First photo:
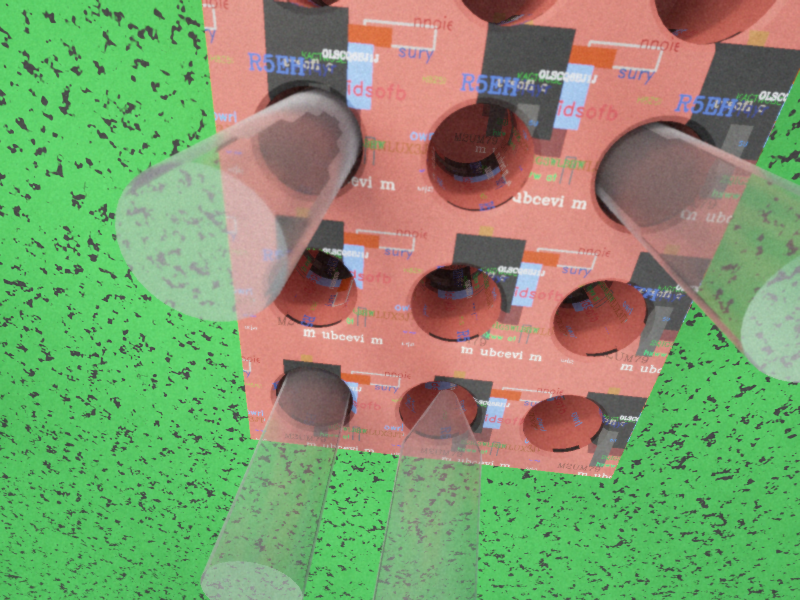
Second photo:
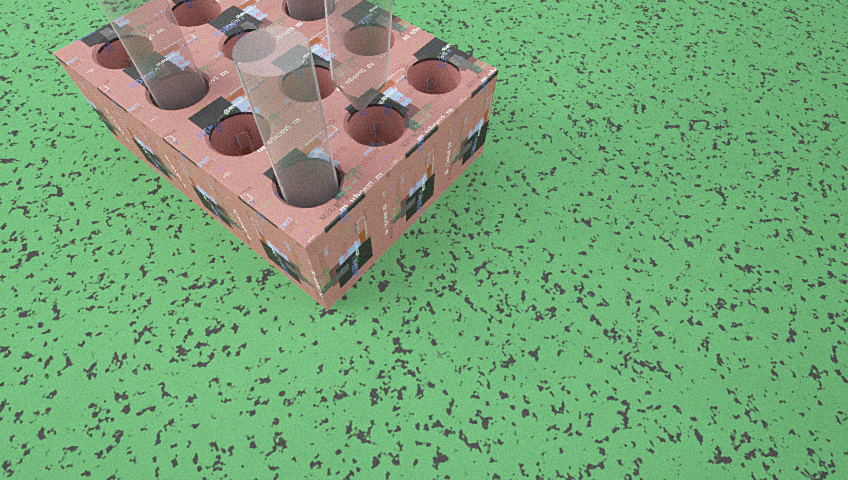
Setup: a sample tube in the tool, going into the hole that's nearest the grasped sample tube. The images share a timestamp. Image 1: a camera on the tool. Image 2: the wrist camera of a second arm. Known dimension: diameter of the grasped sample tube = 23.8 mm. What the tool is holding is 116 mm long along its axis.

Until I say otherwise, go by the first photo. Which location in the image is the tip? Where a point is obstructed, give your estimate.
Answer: (447, 395)
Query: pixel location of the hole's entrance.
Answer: (438, 414)
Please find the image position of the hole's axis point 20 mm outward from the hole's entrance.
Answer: (438, 460)
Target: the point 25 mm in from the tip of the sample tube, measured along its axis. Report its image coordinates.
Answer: (439, 464)
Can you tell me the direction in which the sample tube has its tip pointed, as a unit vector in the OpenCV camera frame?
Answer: [0.16, -0.64, 0.75]
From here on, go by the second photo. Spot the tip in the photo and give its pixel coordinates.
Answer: (360, 104)
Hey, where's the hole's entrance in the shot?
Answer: (376, 122)
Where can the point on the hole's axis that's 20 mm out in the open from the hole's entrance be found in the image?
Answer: (373, 87)
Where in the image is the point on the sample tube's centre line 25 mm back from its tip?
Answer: (359, 67)
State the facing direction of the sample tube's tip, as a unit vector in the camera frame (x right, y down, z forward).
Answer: [-0.12, 0.35, 0.93]
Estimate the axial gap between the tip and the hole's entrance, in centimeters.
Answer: 0.3
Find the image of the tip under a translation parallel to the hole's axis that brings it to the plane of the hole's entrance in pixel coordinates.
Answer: (360, 109)
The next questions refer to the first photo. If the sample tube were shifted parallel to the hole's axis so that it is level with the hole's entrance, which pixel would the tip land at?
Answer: (447, 390)
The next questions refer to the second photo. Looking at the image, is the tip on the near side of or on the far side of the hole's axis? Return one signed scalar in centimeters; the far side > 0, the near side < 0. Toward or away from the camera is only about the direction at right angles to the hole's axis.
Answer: 0.9
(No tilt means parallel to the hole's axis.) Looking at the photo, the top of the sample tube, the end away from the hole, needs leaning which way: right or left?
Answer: left
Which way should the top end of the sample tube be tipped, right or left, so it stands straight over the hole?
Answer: It should be tipped left.
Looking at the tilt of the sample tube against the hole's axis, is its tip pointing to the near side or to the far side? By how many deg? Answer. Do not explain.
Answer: 10.8 deg to the far side
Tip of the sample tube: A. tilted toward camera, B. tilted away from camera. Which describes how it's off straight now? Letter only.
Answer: B
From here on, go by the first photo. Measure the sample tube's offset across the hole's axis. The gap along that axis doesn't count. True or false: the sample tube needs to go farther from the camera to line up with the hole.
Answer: True
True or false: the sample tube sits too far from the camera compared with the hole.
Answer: False
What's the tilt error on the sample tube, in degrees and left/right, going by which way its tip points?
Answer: 6.1° right
